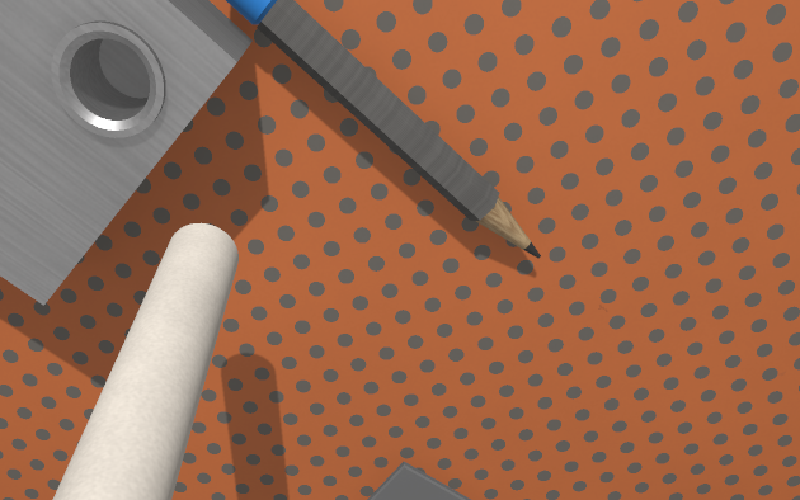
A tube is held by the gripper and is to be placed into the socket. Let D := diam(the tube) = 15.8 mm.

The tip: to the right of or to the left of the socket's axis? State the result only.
right
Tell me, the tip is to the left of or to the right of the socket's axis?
right
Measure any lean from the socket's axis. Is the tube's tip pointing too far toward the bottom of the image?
No
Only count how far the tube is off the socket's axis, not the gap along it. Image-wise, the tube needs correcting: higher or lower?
Higher
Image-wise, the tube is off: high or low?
Low
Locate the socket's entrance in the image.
[107, 82]
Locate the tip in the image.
[203, 254]
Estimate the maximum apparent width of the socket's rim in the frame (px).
89
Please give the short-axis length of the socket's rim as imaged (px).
74
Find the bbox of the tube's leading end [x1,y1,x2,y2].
[168, 223, 238, 285]
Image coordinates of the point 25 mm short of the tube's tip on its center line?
[182, 314]
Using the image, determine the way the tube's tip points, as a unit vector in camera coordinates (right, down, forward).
[0.00, -0.58, 0.81]
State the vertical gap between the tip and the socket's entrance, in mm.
6
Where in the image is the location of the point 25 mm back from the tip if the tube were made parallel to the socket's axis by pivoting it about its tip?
[181, 306]
